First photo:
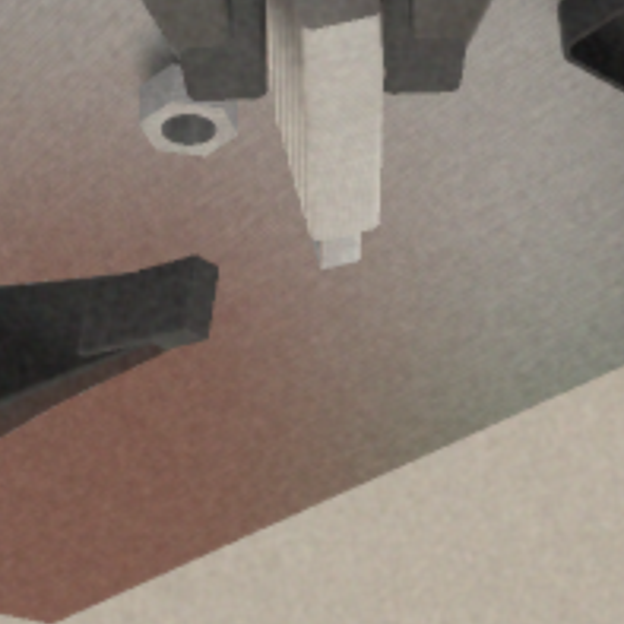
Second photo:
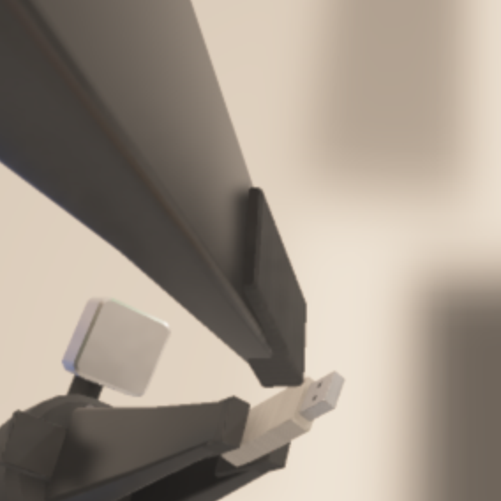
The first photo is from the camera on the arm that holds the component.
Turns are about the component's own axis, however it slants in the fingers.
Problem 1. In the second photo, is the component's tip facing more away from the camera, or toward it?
toward
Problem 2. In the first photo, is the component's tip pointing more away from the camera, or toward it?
away
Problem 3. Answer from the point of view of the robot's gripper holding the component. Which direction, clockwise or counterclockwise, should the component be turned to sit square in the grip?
clockwise
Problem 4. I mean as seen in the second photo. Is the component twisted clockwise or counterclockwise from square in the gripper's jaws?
clockwise
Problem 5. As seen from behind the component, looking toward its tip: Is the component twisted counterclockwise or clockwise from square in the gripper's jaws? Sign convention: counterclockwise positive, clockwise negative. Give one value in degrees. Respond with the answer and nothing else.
13
